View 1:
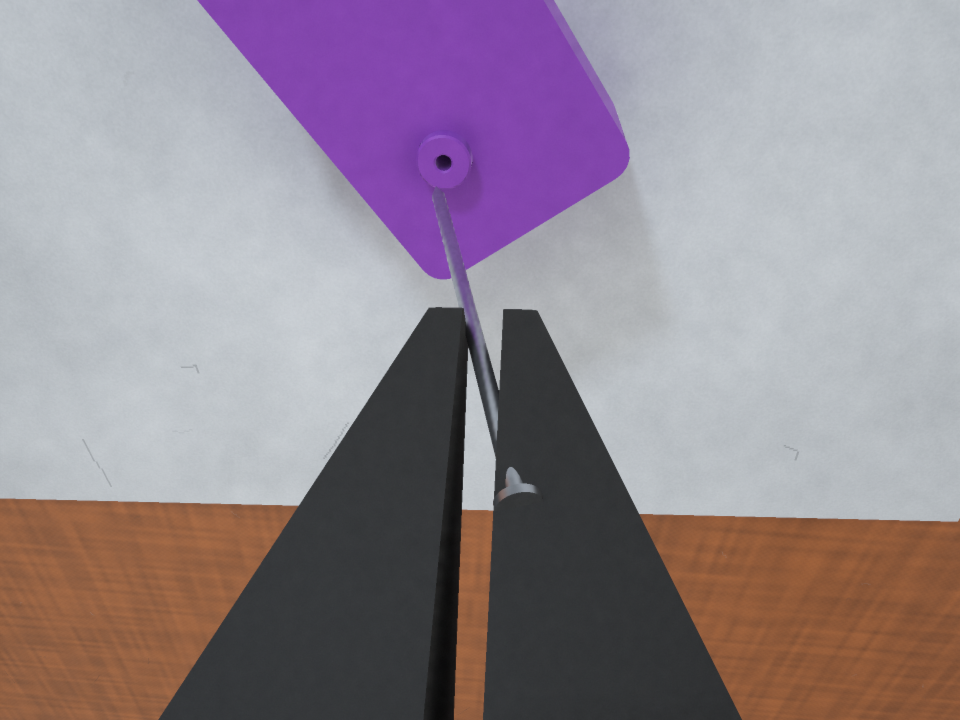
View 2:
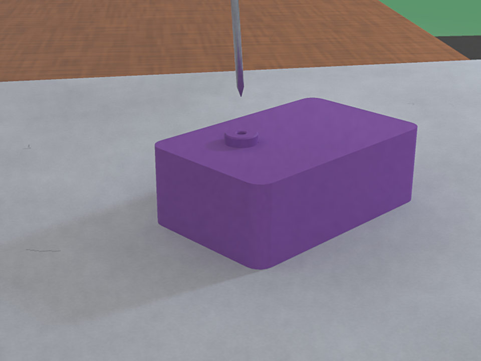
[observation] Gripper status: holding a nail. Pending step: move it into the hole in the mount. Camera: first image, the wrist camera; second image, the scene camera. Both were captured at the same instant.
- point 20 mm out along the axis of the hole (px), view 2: (241,67)
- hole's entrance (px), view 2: (241,132)
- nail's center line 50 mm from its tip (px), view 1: (488,390)

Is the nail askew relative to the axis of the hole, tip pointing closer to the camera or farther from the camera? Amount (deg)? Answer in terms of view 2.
farther, 14°

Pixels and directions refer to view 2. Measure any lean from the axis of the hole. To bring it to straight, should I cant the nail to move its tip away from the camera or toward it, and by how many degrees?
Tip toward the camera, 14°
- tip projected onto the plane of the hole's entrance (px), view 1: (443,163)
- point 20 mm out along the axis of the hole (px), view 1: (429,207)
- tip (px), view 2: (241,96)
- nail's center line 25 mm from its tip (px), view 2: (235,18)
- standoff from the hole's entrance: 11.3 mm
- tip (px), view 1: (436,187)
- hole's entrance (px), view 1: (443,163)
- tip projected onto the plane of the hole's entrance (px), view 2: (240,132)

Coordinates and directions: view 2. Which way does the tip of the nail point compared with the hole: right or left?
Right

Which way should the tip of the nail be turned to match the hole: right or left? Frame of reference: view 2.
Left

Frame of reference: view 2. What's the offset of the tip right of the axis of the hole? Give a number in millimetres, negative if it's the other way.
-0.1

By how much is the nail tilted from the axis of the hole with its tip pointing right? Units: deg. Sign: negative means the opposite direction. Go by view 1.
-15

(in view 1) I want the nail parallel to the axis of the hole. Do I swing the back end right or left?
left

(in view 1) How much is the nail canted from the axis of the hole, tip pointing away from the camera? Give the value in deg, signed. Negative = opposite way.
-1
